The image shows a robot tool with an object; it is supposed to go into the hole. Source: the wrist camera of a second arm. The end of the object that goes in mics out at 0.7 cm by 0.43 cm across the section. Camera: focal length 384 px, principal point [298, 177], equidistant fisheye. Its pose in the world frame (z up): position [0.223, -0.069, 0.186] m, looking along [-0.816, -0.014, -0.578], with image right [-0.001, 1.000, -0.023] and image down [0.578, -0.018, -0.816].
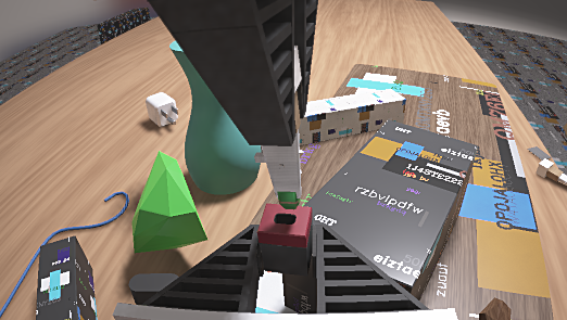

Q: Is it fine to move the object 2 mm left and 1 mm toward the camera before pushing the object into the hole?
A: No. Swing the object's back end 4 degrees right and 4 degrees toward the camera, pivoting on its tip. Then make that move, and slide it straight in.

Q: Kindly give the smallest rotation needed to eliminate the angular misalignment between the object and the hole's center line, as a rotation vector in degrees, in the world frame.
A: [-4, 4, 0]

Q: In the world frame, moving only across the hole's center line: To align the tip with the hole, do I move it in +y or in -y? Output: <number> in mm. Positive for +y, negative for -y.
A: -2

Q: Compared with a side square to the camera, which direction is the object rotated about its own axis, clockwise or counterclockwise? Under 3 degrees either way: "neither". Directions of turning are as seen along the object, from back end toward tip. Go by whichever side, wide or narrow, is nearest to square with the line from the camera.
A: Clockwise

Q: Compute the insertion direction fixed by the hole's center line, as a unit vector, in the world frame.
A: [-0.10, 0.02, -0.99]
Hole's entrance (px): [285, 218]
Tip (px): [290, 206]
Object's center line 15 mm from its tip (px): [284, 171]
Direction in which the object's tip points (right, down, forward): [0.11, 0.79, 0.60]
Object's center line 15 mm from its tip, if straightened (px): [287, 173]
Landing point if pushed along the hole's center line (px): [291, 216]
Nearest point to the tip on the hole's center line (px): [284, 208]
